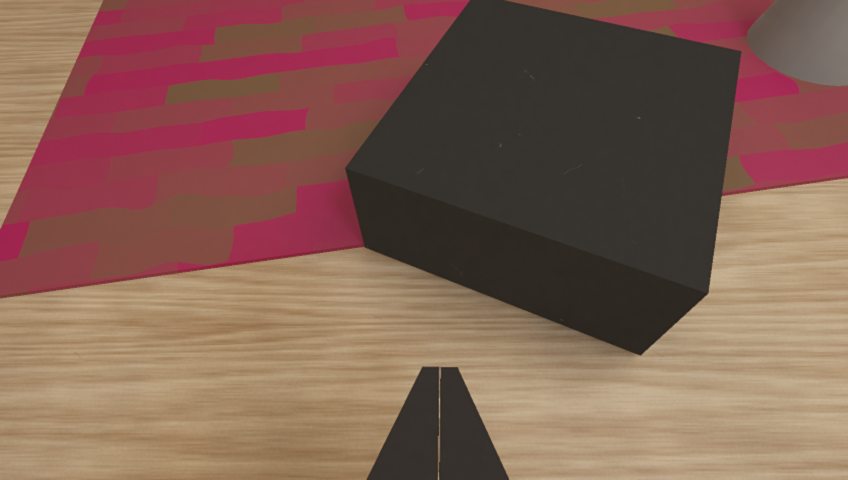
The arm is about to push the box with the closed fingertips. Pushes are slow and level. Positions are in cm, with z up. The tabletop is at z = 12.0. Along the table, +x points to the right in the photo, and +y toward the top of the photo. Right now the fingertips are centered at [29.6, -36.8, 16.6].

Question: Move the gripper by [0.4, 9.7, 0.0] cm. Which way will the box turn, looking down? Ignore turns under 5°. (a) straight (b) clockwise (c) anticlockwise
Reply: b

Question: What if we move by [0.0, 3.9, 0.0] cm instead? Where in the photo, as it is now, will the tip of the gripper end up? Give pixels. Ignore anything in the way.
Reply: [437, 262]

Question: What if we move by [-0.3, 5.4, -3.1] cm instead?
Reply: [429, 270]

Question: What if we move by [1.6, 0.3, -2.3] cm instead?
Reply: [491, 398]

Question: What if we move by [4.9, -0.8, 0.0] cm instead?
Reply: [634, 419]
